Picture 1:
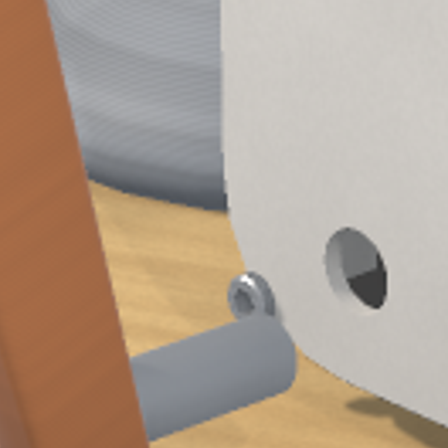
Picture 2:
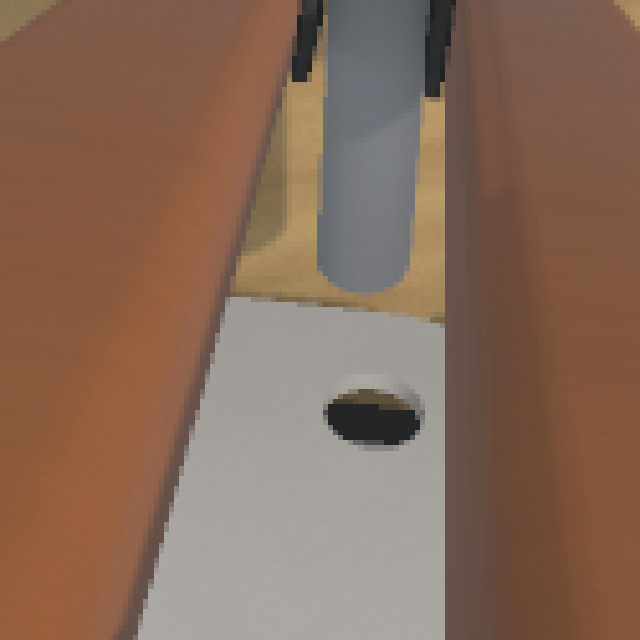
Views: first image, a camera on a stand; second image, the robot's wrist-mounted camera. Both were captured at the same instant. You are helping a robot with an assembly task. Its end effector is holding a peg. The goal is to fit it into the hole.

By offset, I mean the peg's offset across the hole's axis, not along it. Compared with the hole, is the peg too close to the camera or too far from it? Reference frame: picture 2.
Too far

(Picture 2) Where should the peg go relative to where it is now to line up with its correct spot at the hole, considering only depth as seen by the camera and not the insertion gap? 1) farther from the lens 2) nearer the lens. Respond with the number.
2

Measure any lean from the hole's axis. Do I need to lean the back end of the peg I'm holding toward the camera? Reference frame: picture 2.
No.

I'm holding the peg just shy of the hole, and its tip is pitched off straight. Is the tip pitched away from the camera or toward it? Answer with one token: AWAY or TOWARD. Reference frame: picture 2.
AWAY

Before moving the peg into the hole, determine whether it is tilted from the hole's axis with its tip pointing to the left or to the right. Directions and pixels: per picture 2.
right

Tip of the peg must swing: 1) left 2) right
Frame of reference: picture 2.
1
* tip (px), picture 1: [271, 352]
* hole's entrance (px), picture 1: [355, 271]
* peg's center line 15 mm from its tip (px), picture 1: [162, 391]
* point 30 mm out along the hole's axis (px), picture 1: [132, 355]
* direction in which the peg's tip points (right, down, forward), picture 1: [0.75, -0.28, 0.61]
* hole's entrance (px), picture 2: [373, 410]
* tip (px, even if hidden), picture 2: [362, 264]
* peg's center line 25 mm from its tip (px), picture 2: [376, 46]
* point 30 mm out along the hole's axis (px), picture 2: [407, 156]
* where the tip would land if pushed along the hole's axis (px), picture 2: [348, 376]
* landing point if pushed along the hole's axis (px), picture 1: [372, 313]

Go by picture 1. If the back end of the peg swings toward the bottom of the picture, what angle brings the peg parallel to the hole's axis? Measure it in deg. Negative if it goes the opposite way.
1.0

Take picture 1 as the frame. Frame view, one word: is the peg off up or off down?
down

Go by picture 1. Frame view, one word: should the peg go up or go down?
up
